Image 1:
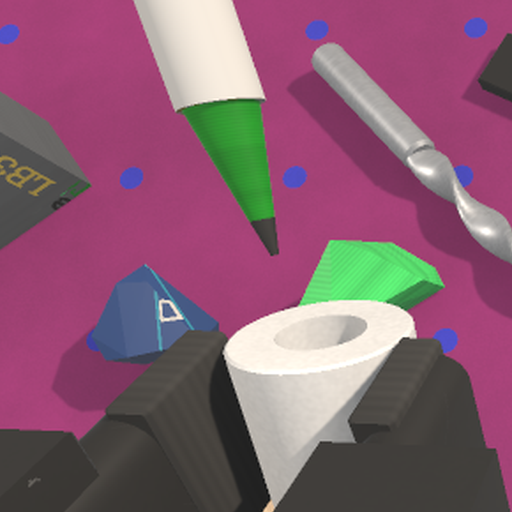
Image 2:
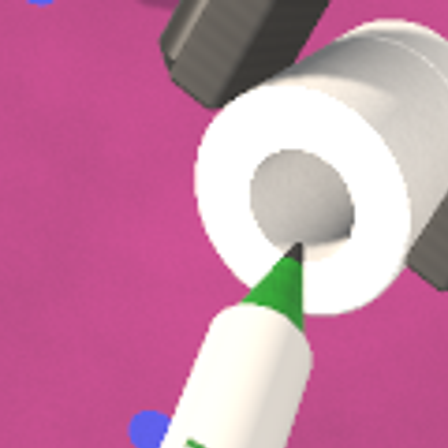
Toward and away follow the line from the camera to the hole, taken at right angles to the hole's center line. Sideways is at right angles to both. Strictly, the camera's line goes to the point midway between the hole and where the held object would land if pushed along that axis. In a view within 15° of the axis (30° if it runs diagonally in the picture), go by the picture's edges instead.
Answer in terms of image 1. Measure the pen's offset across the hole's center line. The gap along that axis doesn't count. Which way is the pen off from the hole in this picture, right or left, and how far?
Left, 2.9 mm
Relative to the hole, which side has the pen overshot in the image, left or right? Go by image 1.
Left
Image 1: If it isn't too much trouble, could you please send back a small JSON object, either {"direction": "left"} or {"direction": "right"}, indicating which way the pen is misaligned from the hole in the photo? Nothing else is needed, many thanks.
{"direction": "left"}
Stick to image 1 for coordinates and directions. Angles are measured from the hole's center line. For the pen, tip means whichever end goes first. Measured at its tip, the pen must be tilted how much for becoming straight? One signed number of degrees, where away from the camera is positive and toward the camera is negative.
+16°
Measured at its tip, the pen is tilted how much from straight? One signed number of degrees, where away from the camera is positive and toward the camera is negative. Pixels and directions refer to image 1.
-16°
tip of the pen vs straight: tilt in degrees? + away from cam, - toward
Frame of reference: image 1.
-16°
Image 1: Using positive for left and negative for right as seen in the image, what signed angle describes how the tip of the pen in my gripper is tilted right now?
-4°
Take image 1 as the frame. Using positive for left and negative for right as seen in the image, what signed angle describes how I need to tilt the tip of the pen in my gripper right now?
4°
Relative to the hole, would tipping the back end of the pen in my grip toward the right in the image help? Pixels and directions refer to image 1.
Yes
